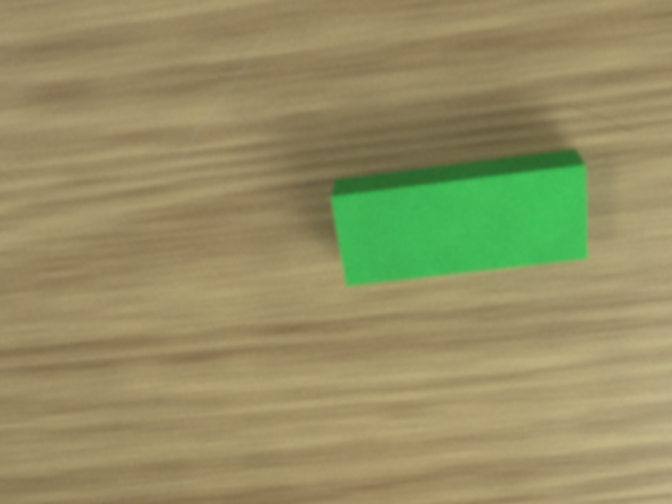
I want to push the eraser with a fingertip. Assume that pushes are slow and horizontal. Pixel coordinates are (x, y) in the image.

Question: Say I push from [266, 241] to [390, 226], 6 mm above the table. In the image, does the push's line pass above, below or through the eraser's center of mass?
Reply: Through it

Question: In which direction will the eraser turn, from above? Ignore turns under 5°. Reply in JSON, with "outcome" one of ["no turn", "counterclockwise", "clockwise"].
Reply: {"outcome": "no turn"}
